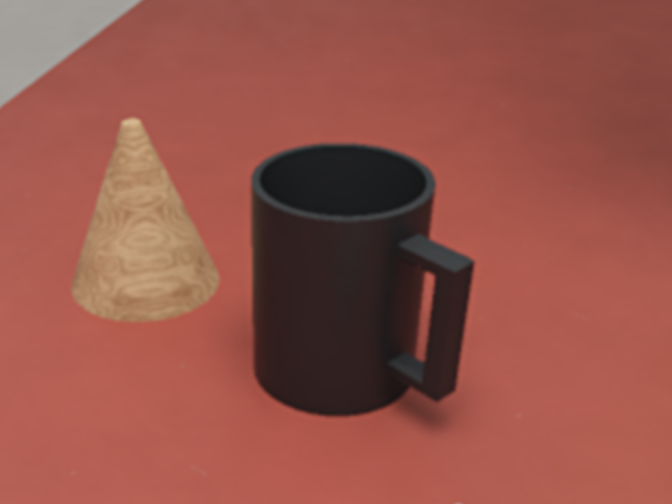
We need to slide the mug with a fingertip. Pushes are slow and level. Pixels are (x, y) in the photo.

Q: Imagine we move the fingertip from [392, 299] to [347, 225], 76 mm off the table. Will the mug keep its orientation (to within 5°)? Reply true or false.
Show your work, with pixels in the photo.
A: In the photo, it goes mostly up.
The center of mass is at [346, 296]. Projected to the push's height, it's at [350, 227].
The push's line passes through the center of mass.
Pushing up, through the center of mass, slides it with almost no turn.
Answer: true
